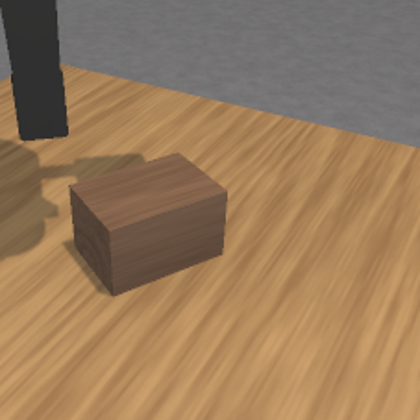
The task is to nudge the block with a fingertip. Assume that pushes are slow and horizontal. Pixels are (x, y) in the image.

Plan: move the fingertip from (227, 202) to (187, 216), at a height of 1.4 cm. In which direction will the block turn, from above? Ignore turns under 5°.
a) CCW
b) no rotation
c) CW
b
